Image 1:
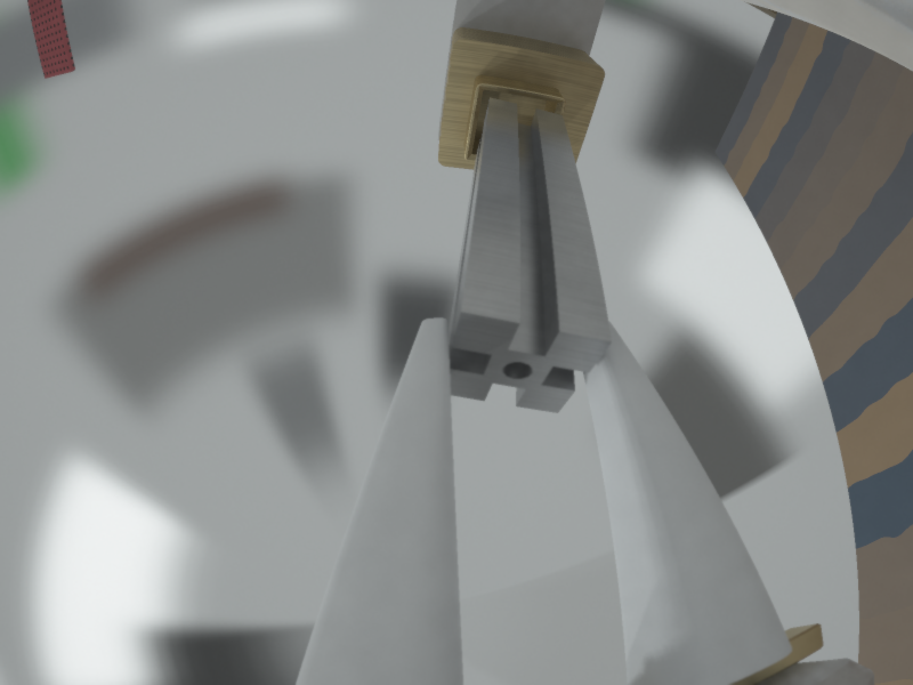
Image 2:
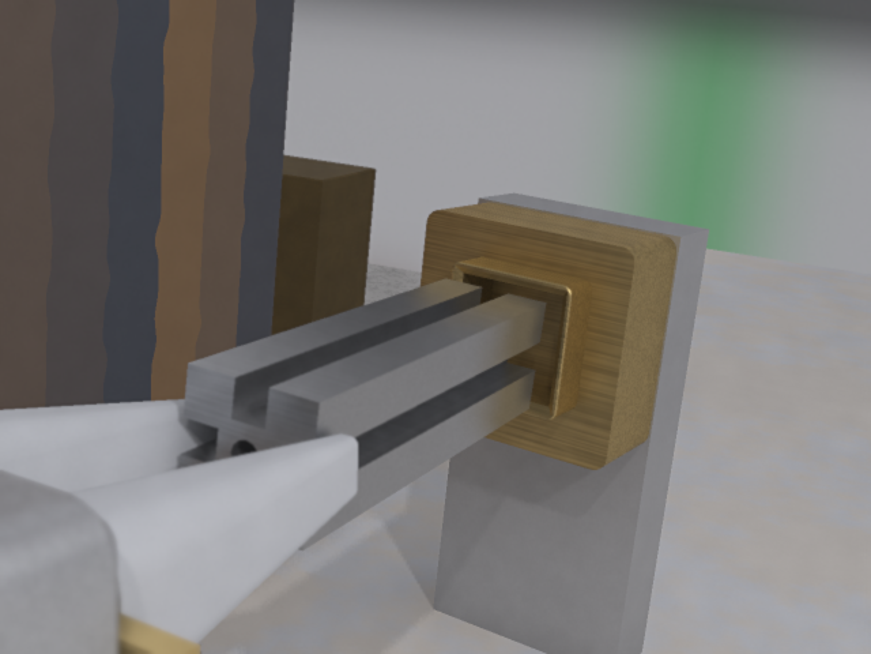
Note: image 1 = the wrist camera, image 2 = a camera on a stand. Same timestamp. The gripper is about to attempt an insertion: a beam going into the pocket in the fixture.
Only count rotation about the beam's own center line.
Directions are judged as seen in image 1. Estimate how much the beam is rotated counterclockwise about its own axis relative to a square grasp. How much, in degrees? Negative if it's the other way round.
-6
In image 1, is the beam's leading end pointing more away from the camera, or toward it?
away
